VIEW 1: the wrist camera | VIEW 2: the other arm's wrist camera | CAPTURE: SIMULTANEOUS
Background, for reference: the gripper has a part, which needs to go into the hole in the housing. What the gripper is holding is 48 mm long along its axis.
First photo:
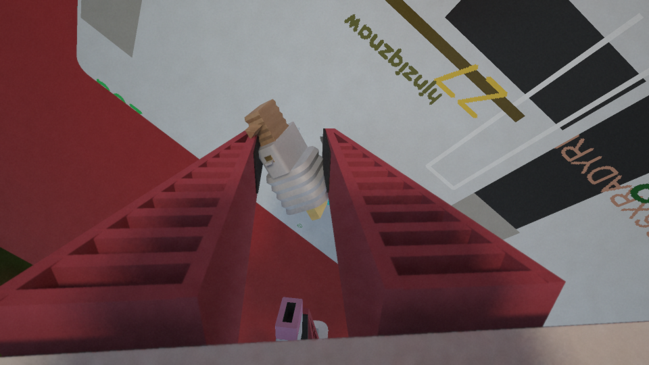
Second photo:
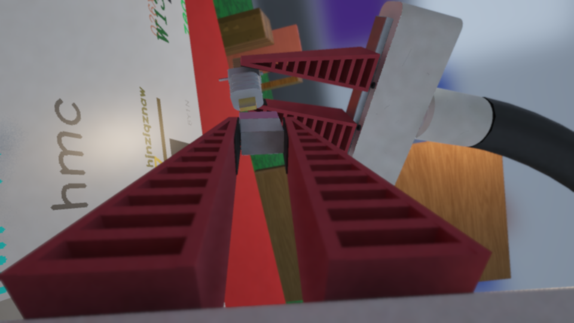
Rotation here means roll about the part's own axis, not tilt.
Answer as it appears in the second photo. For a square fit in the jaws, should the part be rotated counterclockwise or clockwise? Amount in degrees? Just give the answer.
clockwise, 22.7 deg
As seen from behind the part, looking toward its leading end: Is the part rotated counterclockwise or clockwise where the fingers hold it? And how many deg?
clockwise, 22.7 deg
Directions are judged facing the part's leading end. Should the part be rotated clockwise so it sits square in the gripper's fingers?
yes
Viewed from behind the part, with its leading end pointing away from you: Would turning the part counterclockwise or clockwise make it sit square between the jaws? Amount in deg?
counterclockwise, 22.7 deg
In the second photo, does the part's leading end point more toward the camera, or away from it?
toward
